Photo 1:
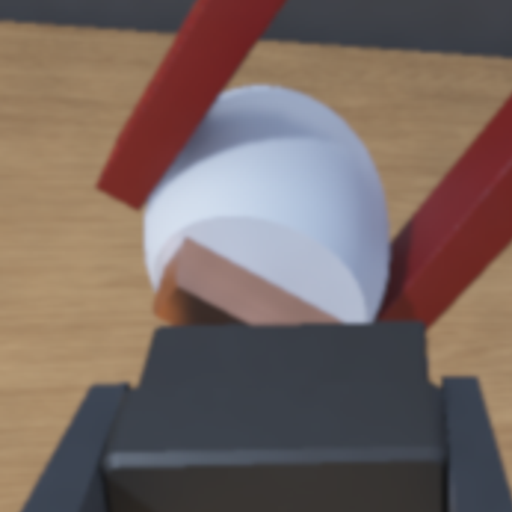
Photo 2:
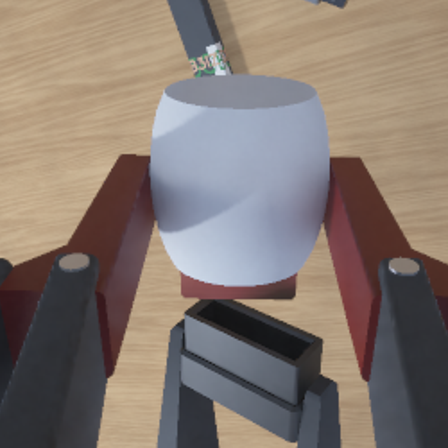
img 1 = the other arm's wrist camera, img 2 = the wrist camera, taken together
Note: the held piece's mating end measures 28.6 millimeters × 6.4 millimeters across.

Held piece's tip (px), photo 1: [253, 346]
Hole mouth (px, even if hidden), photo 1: [292, 363]
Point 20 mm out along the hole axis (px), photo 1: [301, 271]
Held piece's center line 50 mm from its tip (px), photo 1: [281, 162]
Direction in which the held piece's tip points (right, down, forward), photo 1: [0.02, 0.40, -0.92]
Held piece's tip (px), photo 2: [238, 292]
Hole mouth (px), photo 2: [251, 325]
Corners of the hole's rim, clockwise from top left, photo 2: [195, 312], [213, 297], [311, 340], [294, 358]
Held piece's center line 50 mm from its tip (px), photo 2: [240, 102]
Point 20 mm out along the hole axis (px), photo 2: [253, 258]
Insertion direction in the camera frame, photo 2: [0.00, 0.88, 0.47]
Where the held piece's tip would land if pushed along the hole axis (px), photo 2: [238, 312]
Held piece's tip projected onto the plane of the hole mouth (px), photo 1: [248, 378]
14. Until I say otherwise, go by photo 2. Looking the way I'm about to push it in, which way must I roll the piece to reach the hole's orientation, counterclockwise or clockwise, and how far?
Clockwise, 35°.
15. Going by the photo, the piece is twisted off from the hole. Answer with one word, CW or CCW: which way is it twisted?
CCW
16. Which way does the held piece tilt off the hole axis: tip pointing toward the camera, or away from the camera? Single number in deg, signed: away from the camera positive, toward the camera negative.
0
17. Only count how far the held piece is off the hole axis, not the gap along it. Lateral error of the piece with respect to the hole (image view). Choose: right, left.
Left
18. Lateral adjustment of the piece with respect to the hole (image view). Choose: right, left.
Right
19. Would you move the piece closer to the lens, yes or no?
Yes
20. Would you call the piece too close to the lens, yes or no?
No
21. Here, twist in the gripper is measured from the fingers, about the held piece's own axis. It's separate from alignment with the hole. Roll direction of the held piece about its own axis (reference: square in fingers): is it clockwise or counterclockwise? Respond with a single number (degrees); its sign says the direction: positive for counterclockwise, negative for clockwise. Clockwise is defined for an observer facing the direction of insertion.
0
